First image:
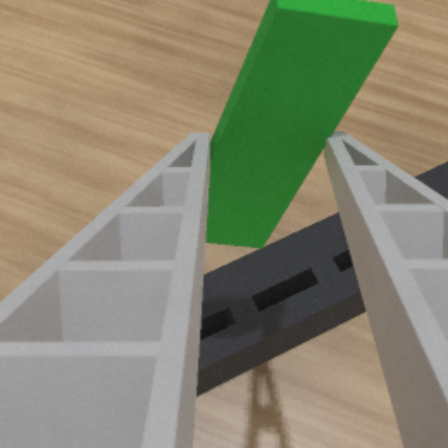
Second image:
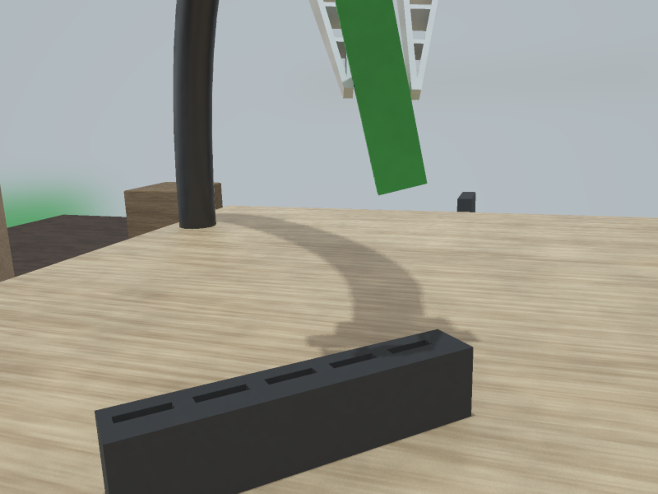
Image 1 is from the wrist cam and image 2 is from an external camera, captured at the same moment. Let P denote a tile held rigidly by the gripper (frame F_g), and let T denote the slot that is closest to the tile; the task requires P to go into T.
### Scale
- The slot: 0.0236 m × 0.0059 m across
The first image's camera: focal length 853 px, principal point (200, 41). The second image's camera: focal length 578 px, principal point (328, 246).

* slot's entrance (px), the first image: (201, 329)
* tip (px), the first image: (219, 235)
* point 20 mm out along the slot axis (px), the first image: (201, 312)
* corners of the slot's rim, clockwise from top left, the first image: (165, 337), (228, 307), (236, 322), (172, 353)
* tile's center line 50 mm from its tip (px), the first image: (273, 130)
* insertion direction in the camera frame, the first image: [-0.01, 0.56, 0.83]
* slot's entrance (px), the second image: (409, 346)
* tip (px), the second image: (402, 188)
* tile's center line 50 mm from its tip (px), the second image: (379, 79)
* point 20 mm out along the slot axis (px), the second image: (409, 308)
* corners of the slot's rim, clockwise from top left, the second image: (386, 349), (425, 339), (432, 343), (392, 353)
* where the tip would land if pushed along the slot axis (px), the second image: (401, 348)
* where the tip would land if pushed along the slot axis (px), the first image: (213, 323)
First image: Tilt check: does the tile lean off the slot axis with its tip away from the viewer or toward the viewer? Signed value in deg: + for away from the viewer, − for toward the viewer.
-6
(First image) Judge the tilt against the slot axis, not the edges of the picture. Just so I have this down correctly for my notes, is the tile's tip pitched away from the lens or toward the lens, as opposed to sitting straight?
Toward
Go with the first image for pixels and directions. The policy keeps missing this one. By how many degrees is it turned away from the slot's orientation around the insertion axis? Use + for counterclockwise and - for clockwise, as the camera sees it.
-26°
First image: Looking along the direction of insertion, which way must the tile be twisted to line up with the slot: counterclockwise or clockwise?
counterclockwise
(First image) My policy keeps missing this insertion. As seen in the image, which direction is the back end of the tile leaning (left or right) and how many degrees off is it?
Right, 12 degrees
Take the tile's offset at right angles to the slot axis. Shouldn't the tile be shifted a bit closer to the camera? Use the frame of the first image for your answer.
Yes
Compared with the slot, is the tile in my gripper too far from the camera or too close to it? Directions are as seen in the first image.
It's too far from the camera.
